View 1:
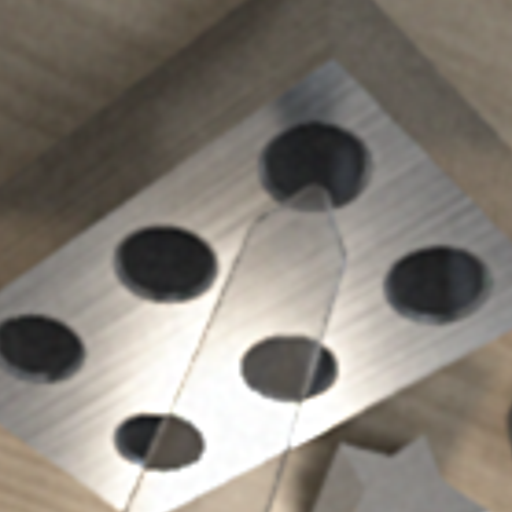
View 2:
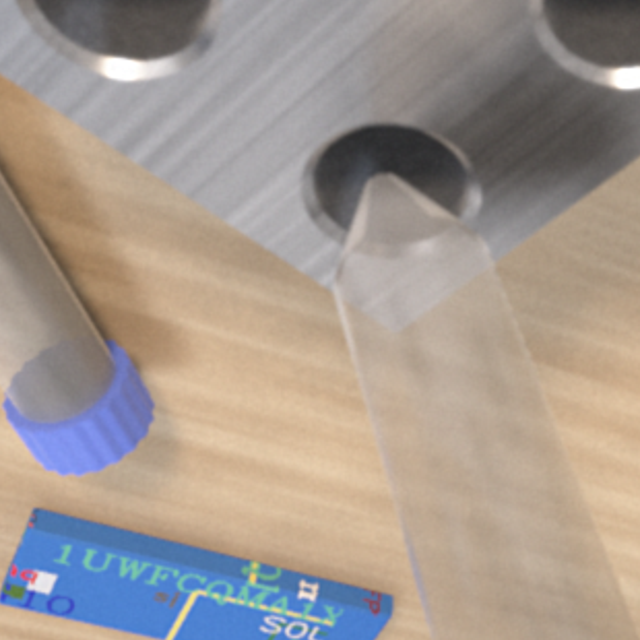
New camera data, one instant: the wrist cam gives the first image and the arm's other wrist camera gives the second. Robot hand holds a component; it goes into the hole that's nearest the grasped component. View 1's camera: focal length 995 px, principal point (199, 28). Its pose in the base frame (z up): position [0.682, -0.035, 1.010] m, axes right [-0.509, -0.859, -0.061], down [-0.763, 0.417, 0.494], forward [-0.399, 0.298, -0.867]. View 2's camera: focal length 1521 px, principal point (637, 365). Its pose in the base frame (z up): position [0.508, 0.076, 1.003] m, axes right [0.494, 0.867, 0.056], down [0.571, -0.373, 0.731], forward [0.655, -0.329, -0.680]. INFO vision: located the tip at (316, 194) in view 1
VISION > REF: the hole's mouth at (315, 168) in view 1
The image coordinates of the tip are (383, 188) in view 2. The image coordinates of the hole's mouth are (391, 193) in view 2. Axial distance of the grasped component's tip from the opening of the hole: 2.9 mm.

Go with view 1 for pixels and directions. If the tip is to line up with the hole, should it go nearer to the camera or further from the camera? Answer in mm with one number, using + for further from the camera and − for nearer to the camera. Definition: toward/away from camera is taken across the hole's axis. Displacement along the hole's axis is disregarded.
-3.2

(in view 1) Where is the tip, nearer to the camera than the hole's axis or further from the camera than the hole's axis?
Further
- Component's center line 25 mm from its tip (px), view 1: (276, 300)
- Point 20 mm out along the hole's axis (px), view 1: (320, 252)
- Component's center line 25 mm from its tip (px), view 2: (440, 357)
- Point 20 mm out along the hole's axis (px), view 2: (380, 328)
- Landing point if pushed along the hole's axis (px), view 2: (384, 170)
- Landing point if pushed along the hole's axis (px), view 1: (316, 183)

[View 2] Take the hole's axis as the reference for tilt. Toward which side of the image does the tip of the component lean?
Left

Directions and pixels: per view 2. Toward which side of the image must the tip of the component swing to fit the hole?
Right
